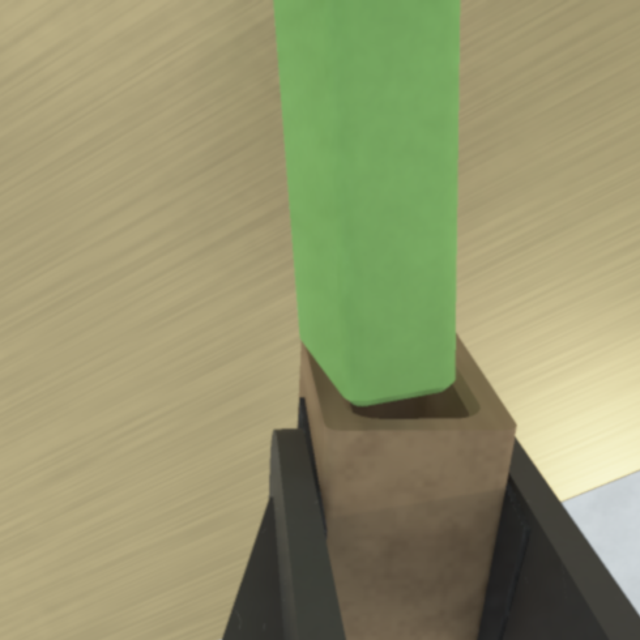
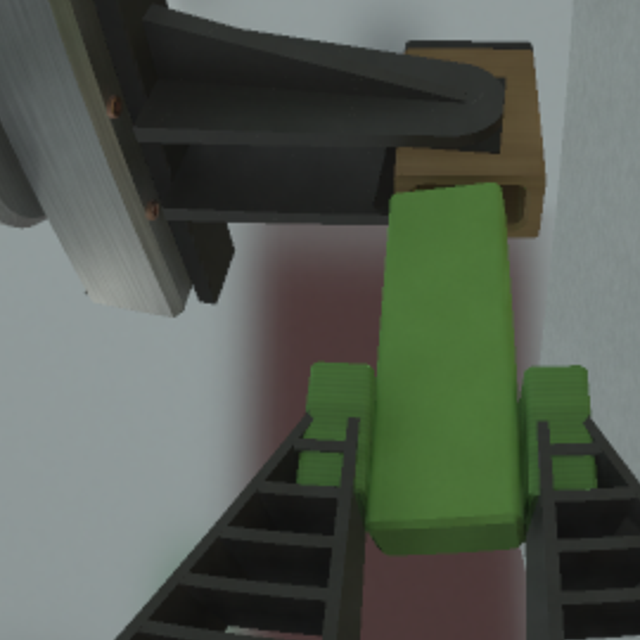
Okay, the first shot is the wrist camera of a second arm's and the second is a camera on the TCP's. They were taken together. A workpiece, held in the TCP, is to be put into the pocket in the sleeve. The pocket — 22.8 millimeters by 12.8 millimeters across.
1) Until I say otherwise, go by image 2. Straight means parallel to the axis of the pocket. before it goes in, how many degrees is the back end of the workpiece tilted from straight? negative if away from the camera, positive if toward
+7°
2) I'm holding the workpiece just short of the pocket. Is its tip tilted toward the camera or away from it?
Away from the camera.
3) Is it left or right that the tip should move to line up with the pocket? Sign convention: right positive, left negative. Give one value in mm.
4.2
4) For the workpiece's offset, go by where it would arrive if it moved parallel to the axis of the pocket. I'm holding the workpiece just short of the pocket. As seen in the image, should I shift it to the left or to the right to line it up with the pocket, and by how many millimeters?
To the right, 4.2 mm
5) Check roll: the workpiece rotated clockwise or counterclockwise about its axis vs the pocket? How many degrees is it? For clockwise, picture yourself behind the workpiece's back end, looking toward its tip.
9° counterclockwise
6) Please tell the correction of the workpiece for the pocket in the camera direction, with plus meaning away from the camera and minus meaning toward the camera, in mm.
+4.0 mm
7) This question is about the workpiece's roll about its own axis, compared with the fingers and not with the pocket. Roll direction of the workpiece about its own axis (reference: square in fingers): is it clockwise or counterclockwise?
counterclockwise
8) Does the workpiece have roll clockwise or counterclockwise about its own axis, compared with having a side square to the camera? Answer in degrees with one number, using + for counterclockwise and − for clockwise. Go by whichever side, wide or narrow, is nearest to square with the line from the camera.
9
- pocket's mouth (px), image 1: (397, 372)
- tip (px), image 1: (371, 364)
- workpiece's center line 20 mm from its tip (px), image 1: (364, 180)
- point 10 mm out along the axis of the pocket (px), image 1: (405, 289)
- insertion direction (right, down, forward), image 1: [0.00, 0.86, 0.50]
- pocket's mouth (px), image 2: (469, 208)
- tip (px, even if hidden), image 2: (448, 206)
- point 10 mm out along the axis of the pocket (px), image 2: (469, 247)
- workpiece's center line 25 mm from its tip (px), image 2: (448, 302)
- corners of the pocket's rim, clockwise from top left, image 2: (412, 187), (527, 188), (522, 228), (414, 227)
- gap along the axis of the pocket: 2.8 mm
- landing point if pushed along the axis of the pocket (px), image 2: (448, 195)
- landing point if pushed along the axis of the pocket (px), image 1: (369, 387)
